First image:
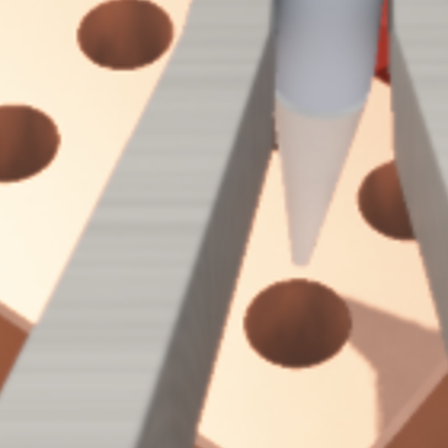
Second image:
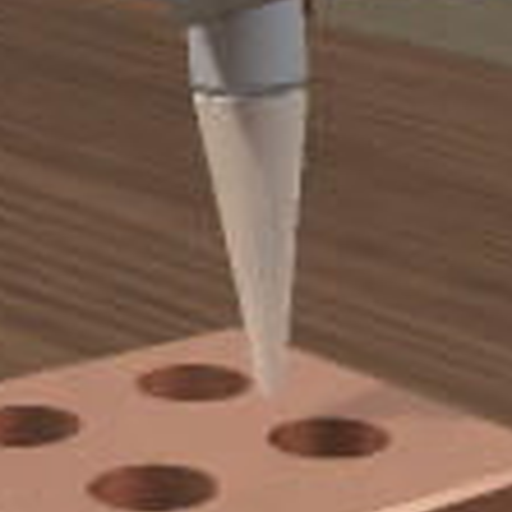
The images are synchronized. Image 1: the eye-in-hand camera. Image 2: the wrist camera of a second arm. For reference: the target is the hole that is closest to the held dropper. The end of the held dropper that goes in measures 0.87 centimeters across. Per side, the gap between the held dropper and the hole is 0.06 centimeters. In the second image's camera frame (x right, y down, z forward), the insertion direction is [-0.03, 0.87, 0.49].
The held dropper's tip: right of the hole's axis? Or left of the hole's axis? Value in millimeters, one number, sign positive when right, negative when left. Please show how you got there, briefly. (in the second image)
Lower end at (271, 395), hole at (329, 438)
Gap along the axis ≈ 3.1 mm
Pushed straight in, it lands at (272, 431)
Its miss has a component of 57.1 px left
Scale that way ≈ 12.38 px/mm
Offset = 57.1 / 12.38 = 4.6 mm
Answer: -4.6

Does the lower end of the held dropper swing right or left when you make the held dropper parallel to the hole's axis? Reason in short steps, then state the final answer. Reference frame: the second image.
Lower end at (271, 395)
20 mm back along its center line: (253, 137)
If it were straight, that would be at (270, 141)
The difference has a component of 17.7 px left
At about 13.12 px/mm, that's 17.7 / 13.12 = 1.3 mm
Its rear end leans asin(1.3 / 20) = 4° that way, so its lower end points right
Answer: Left

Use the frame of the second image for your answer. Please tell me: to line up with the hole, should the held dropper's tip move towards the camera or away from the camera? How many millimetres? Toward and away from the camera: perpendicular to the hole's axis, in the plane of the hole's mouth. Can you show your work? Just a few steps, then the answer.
The second image: lower end at (271, 395), hole at (329, 438)
The first image: lower end at (300, 260), hole at (297, 323)
Let g be the gap along the axis, d the offset away from the second image's camera, and s the offset to the right in the second image
s ≈ -4.6 mm
In the second image it looks 3.3 mm out along the axis: 0.94 g + 0.34 d = 3.3
In the first image it looks 0.4 mm across the axis (right is positive): 0.98 d + 0.2 s = 0.4
Solving: g = 3.0 mm, d = 1.3 mm
Answer: Towards, 1.3 mm

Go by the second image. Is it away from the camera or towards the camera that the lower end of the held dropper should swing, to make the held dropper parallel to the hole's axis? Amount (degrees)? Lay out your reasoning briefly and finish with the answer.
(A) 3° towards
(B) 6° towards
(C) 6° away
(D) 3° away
If it were straight, the held dropper would be seen about 71° from end-on
It's seen about 77° from end-on
Its rear end leans 77 - 71 = 6° away from the camera, so its lower end points towards the camera
Answer: C
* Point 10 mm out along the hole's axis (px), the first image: (296, 259)
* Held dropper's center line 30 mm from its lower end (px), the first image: (327, 26)
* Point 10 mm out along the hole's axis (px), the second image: (330, 316)
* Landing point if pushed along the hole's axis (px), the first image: (300, 280)
